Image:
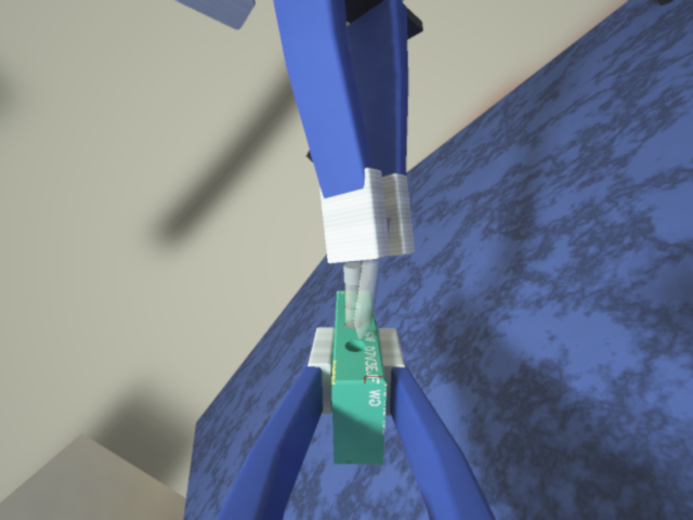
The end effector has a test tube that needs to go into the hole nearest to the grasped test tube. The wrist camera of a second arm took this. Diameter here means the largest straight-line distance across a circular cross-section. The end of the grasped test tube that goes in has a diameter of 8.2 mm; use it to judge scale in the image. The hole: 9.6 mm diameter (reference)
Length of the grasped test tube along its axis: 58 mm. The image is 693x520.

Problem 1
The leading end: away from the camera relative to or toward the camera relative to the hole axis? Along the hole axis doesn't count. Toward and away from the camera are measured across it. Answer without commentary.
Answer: away
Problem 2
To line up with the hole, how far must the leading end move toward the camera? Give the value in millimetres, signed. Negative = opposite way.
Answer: 3
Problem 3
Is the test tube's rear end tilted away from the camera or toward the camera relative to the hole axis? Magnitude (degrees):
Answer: away, 7 degrees
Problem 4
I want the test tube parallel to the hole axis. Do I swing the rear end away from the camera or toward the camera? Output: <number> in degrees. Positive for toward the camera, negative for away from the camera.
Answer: 7
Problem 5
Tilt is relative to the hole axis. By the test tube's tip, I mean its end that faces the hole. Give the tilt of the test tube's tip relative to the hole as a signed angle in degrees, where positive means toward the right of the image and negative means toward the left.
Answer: -8°
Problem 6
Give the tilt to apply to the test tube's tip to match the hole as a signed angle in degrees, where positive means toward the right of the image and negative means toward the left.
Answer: +8°
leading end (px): (360, 338)
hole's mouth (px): (355, 345)
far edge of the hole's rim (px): (355, 340)
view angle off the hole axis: 57 degrees
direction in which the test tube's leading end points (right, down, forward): [-0.13, 0.97, 0.22]
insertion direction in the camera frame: [0.01, 0.95, 0.33]
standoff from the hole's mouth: 2 mm
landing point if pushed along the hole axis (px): (360, 342)
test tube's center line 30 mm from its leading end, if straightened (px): (361, 278)
